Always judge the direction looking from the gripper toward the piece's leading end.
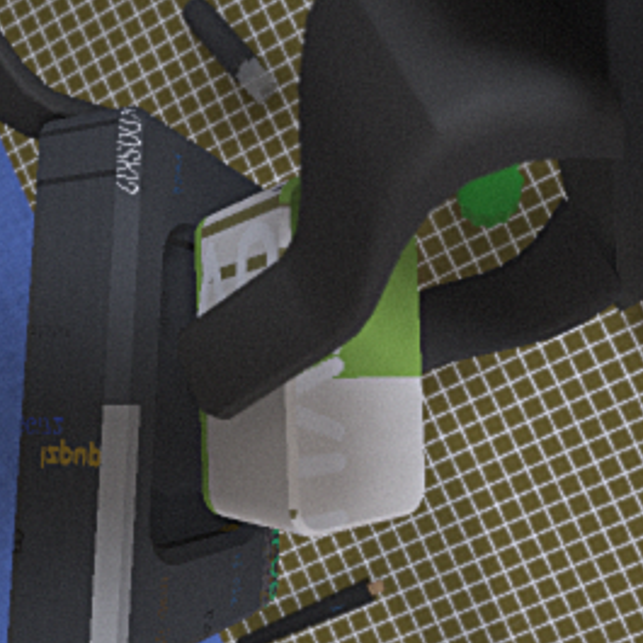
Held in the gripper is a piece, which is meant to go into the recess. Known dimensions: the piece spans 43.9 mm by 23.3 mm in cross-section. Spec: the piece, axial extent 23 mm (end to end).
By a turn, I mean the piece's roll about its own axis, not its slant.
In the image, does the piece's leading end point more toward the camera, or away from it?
Away
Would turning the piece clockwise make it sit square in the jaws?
Yes
